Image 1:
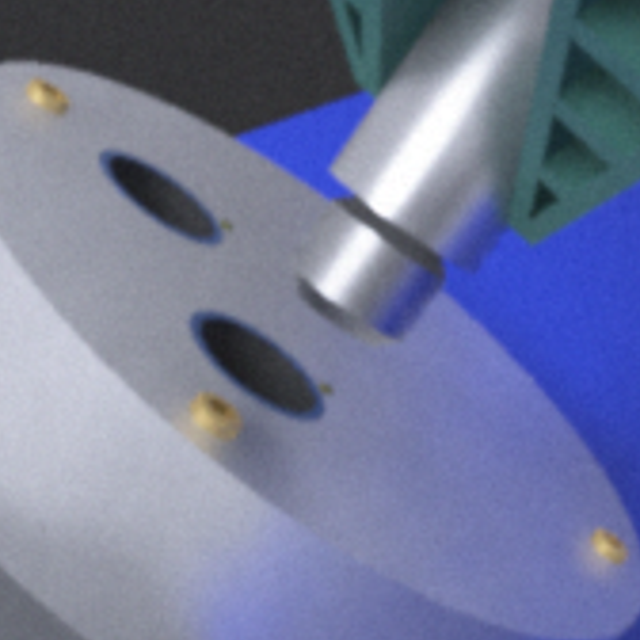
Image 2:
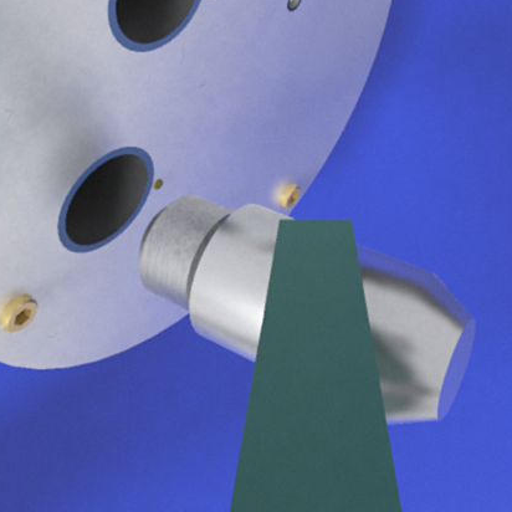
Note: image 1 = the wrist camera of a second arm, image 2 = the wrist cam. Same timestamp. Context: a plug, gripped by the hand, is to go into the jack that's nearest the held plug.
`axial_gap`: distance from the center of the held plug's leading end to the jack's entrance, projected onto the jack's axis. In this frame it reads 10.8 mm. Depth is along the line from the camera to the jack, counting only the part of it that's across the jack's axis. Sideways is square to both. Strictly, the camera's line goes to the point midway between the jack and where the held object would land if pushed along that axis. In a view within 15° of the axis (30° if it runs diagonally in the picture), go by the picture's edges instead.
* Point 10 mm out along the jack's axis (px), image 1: (306, 304)
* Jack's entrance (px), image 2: (108, 199)
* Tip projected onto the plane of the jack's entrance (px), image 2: (119, 206)
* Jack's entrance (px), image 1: (258, 364)
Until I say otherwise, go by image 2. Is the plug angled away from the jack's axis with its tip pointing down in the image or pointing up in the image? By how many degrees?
11° down
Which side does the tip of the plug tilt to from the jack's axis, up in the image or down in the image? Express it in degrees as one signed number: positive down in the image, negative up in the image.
11
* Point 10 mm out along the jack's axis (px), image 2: (149, 230)
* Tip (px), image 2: (163, 238)
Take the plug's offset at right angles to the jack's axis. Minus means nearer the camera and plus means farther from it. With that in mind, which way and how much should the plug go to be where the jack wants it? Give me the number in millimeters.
-3.8 mm
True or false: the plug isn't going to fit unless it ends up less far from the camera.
True
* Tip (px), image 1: (335, 317)
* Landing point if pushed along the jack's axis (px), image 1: (283, 382)
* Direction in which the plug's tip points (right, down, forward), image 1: [-0.59, 0.80, 0.15]
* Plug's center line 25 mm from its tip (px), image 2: (292, 295)
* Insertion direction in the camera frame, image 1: [-0.62, 0.71, 0.32]
